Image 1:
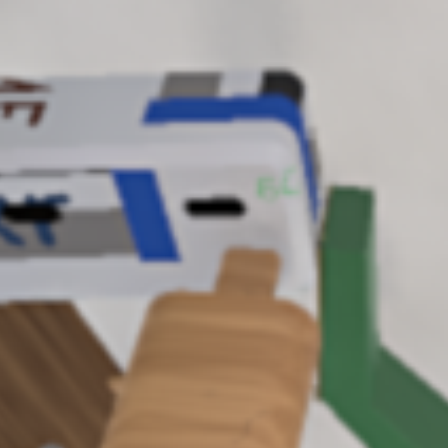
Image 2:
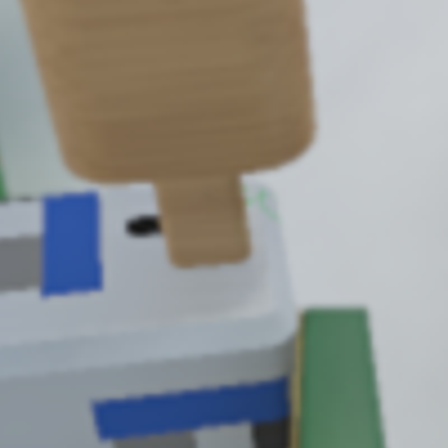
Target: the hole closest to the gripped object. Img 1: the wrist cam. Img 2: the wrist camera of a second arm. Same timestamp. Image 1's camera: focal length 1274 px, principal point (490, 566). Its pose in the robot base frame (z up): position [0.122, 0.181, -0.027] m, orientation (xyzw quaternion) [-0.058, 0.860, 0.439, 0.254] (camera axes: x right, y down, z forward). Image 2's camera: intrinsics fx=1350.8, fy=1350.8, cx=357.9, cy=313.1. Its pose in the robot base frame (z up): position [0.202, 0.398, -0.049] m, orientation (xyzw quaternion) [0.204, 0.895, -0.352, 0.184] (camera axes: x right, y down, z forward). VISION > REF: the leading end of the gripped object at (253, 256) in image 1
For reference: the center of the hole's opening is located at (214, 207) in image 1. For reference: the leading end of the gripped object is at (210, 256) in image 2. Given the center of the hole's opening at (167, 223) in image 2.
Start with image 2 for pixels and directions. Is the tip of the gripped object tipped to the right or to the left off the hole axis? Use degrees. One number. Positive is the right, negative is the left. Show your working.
Tip at (210, 256)
20 mm back along its center line: (181, 93)
If it were straight, that would be at (193, 91)
The difference has a component of 11.5 px to the left
At about 11.09 px/mm, that's 11.5 / 11.09 = 1.0 mm
Its rear end leans asin(1.0 / 20) = 3° that way, so its tip points to the right
So: 3
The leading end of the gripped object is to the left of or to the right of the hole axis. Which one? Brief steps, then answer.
Tip at (210, 256), hole at (167, 223)
Gap along the axis ≈ 1.5 mm
Pushed straight in, it lands at (212, 266)
Its miss has a component of 39.5 px to the right
Scale that way ≈ 9.71 px/mm
Offset = 39.5 / 9.71 = 4.1 mm
So: right
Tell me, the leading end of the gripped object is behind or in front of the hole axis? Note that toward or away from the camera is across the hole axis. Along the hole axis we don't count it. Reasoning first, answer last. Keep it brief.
Image 2: tip at (210, 256), hole at (167, 223)
Image 1: tip at (253, 256), hole at (214, 207)
Let g be the gap along the axis, d the offset away from image 2's camera, and s the offset to the right in image 2
s ≈ 4.1 mm
In image 2 it looks -3.8 mm out along the axis: 0.77 g + 0.64 d - 0.01 s = -3.8
In image 1 it looks 5.1 mm out along the axis: 0.63 g - 0.72 d - 0.3 s = 5.1
Solving: g = 1.4 mm, d = -7.6 mm
So: in front
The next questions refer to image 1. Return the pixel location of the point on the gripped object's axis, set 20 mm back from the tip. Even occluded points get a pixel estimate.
(227, 354)
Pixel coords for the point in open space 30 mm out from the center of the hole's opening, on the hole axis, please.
(181, 358)
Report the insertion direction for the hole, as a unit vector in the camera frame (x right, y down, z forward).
[0.01, -0.80, 0.60]
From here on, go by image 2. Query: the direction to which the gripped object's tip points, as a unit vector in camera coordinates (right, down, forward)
[0.05, 0.71, 0.71]
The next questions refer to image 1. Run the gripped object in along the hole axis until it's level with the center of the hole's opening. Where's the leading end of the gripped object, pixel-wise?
(254, 250)
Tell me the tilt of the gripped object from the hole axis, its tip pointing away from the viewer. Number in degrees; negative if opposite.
-1
